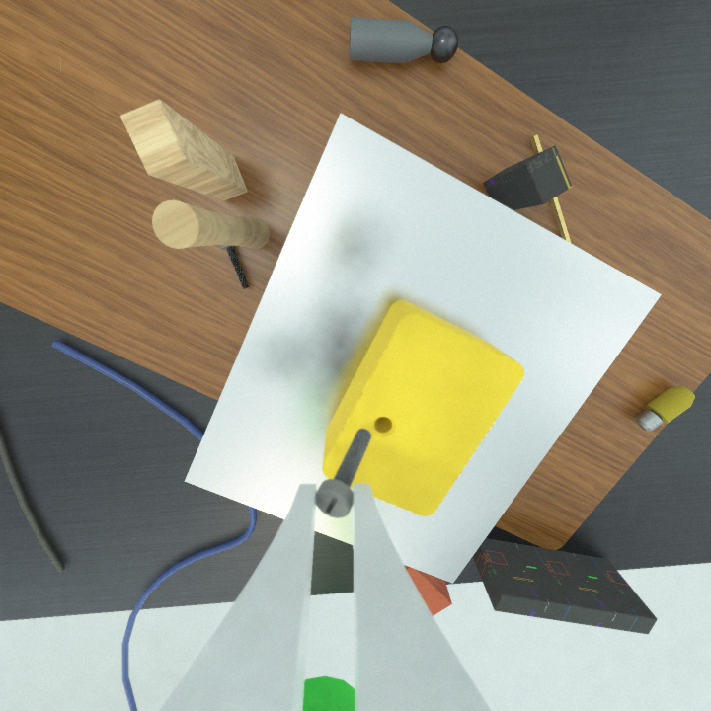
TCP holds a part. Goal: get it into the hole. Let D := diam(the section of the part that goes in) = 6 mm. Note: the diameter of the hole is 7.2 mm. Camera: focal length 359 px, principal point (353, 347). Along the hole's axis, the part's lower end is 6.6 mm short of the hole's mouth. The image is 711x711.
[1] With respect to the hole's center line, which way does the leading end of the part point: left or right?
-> Right

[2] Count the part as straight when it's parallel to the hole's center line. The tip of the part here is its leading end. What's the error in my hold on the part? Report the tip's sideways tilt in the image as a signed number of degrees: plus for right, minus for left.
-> 21°

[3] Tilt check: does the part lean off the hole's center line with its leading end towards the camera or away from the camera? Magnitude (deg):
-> Towards, 7 degrees

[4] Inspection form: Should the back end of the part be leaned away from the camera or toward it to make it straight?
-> The back end should be leaned 7° toward the camera.

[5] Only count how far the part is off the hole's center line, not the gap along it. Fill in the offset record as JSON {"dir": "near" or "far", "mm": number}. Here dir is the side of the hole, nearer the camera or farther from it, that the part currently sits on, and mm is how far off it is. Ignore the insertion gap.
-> {"dir": "near", "mm": 2}

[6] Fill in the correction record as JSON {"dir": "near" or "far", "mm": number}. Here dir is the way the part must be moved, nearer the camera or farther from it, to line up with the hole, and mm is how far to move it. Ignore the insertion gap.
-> {"dir": "far", "mm": 2}
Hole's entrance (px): (383, 426)
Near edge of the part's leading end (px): (362, 427)
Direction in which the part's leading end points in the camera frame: [0.32, -0.42, 0.85]
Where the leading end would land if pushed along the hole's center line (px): (363, 425)
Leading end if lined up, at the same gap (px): (385, 434)
